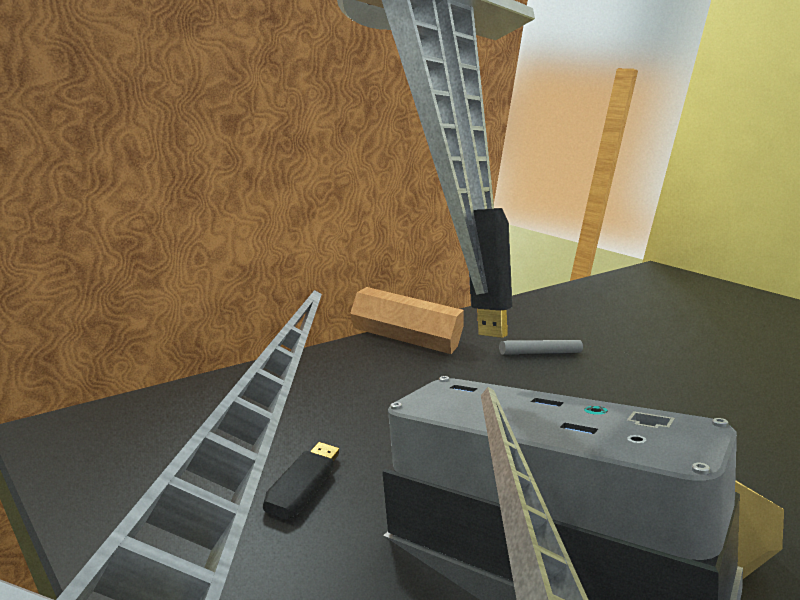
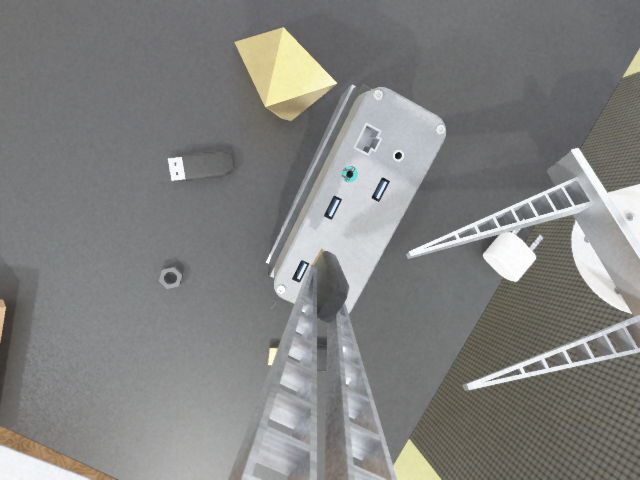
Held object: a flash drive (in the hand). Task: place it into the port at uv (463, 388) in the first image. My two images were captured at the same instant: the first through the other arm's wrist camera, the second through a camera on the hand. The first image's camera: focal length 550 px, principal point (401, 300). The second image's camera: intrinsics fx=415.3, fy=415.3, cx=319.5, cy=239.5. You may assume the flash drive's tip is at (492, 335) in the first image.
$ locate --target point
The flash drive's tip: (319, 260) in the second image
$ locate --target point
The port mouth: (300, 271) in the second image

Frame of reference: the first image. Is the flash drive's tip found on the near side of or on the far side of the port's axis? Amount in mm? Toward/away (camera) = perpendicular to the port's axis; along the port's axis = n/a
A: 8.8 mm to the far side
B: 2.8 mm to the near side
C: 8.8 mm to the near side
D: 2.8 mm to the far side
C

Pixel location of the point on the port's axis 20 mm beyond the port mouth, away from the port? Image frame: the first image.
(460, 345)

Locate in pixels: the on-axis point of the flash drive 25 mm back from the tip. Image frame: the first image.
(489, 277)

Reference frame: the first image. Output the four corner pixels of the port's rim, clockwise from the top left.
(448, 388), (454, 384), (478, 388), (472, 392)

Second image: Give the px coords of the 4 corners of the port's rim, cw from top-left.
(301, 259), (309, 263), (299, 282), (291, 279)

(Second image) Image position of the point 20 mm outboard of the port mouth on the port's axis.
(302, 284)

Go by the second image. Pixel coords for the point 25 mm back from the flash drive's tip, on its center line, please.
(324, 278)

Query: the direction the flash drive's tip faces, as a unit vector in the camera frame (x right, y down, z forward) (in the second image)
[-0.09, -0.26, 0.96]

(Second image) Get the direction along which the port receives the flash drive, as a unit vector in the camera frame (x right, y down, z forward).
[-0.09, -0.26, 0.96]

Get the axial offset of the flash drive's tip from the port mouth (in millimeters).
26.3

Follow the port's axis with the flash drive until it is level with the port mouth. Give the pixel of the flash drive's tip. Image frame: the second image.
(314, 245)

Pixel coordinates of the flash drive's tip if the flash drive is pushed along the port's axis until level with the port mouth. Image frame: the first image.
(496, 394)
